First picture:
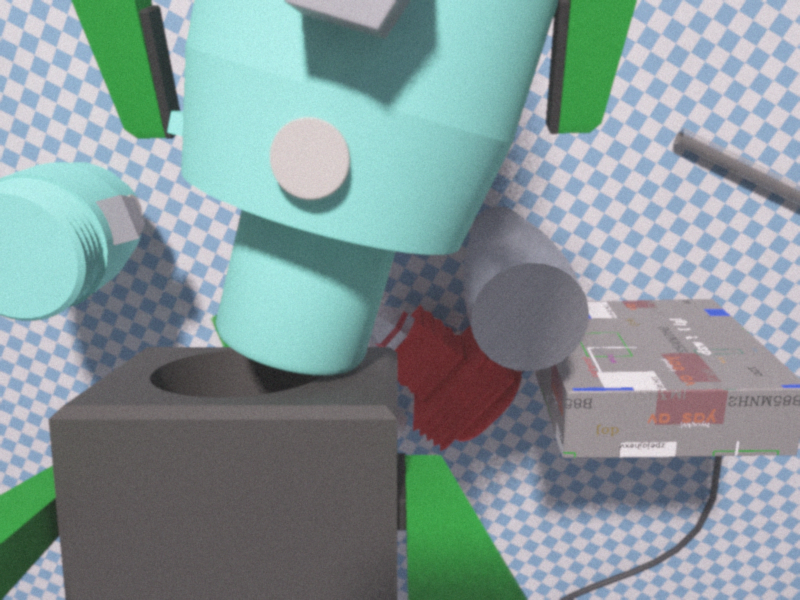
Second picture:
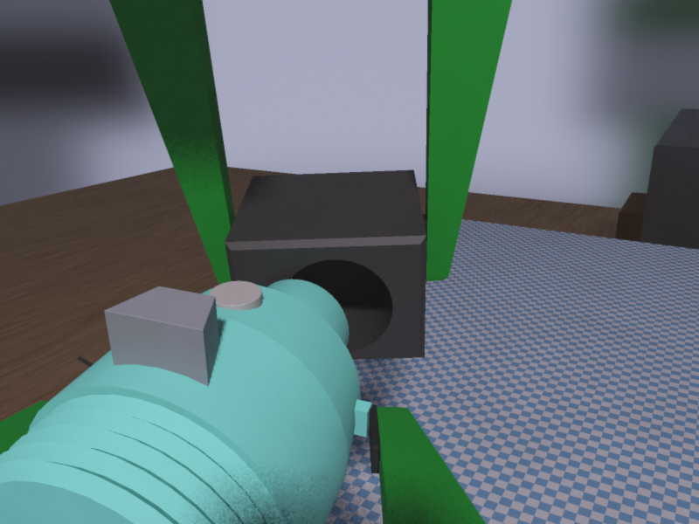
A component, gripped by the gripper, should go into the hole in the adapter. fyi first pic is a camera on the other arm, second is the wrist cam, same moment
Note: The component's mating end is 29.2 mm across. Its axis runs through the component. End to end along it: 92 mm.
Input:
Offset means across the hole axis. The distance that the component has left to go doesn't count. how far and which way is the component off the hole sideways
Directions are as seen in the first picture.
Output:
10 mm right

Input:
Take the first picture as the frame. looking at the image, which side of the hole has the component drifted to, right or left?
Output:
right

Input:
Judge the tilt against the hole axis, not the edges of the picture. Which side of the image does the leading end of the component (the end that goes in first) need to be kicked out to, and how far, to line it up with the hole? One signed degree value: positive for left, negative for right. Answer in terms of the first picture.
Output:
-15°

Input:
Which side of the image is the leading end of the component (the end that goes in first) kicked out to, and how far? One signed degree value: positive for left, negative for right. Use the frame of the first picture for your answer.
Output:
15°

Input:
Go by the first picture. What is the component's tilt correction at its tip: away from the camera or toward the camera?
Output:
The tip needs 8° toward the camera.

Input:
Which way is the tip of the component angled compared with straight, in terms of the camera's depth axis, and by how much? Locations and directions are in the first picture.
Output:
Away from the camera, 8°

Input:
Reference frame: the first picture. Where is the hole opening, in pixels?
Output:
(240, 370)

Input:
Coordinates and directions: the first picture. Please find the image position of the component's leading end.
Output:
(290, 342)

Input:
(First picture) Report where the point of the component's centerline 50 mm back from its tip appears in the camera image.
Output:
(358, 82)

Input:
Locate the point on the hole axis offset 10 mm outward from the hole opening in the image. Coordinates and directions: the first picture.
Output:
(238, 319)

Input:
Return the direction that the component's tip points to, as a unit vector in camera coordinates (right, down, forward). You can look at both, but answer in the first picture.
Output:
[-0.28, 0.93, 0.26]

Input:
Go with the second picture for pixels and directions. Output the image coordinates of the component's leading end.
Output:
(302, 322)

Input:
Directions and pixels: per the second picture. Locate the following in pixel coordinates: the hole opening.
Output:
(336, 308)

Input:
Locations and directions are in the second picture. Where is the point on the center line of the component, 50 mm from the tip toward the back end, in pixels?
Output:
(217, 435)

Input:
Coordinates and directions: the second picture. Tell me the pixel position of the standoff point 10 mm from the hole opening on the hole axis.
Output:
(335, 328)

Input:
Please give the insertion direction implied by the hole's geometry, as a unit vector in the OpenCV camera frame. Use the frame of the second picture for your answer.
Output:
[0.02, -0.49, 0.87]

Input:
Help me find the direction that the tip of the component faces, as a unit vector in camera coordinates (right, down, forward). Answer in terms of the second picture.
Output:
[0.30, -0.41, 0.86]

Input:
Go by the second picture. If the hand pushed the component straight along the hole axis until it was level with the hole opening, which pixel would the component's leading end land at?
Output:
(304, 312)

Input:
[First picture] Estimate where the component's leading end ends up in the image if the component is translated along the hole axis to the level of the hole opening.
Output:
(291, 369)

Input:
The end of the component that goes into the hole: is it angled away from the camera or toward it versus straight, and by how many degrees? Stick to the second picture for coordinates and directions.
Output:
Away from the camera, 2°
